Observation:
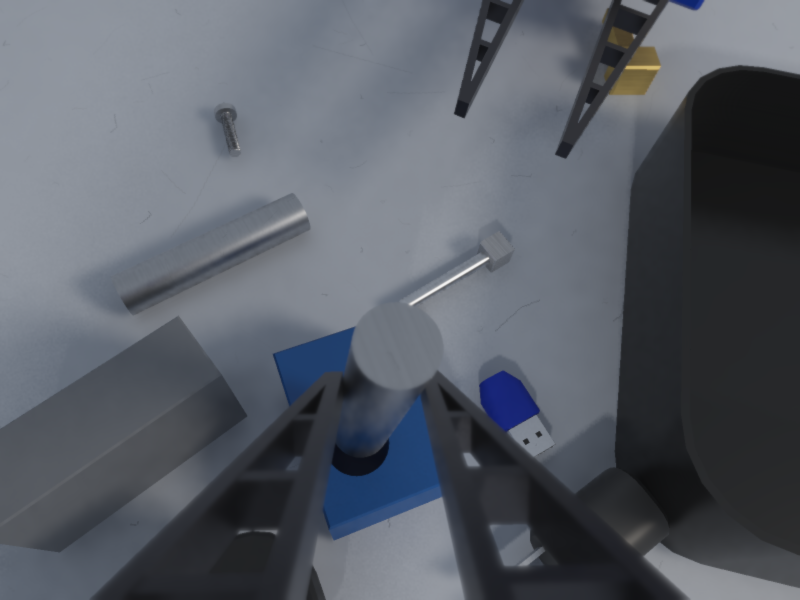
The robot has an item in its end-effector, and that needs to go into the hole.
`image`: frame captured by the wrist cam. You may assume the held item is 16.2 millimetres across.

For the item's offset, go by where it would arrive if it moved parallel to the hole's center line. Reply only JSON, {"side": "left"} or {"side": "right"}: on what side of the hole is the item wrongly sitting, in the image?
{"side": "right"}

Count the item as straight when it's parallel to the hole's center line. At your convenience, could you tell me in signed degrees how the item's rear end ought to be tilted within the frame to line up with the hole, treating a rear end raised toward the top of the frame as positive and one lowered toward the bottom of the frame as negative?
+3°

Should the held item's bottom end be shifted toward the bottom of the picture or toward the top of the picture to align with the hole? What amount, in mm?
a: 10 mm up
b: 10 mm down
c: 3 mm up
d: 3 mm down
d

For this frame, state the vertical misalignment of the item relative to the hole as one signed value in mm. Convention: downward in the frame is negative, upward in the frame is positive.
+3 mm

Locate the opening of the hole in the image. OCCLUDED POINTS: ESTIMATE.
[357, 443]

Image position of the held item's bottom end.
[360, 428]

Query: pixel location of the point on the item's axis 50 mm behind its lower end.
[381, 381]

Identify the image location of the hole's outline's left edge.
[324, 442]

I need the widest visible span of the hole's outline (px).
65 px

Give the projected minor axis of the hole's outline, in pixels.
64 px

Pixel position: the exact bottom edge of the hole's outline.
[356, 476]

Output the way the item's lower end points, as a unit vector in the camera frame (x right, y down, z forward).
[-0.14, 0.40, 0.91]

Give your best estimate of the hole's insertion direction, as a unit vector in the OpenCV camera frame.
[-0.05, 0.44, 0.90]

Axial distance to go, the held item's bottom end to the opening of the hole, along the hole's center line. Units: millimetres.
Can't tell exactly when looking along the axis: probably 0 to 6 mm. A side view would settle it.

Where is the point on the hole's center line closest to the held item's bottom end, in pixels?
[357, 440]

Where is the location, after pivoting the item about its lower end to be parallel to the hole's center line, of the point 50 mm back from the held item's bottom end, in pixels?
[360, 370]

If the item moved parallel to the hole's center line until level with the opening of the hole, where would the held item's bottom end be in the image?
[360, 431]
